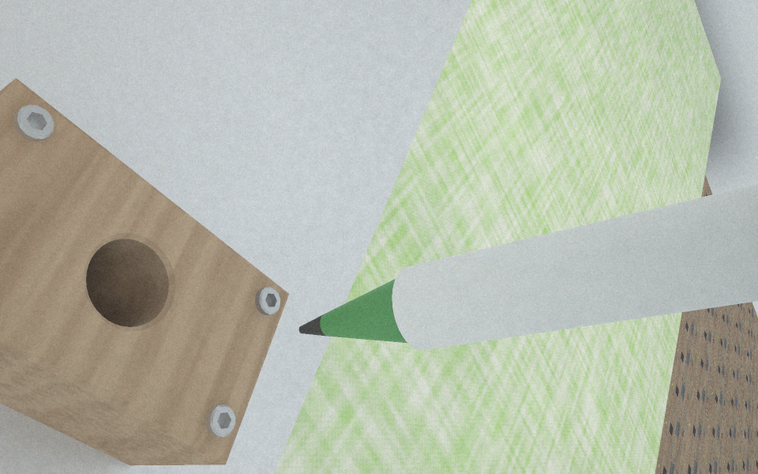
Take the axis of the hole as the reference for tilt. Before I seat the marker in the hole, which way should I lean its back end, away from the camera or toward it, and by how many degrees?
Toward the camera, by 3 degrees.
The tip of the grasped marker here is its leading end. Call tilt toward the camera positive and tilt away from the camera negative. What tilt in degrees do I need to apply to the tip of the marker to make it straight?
-3°
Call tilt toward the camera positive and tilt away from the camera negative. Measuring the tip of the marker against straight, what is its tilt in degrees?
+3°
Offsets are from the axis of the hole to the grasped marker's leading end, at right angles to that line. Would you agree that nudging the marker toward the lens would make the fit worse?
No
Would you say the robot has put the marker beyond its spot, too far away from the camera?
Yes
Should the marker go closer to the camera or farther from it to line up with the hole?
Closer
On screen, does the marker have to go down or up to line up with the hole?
Up
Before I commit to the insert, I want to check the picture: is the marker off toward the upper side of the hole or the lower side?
It's off toward the lower side in the picture.
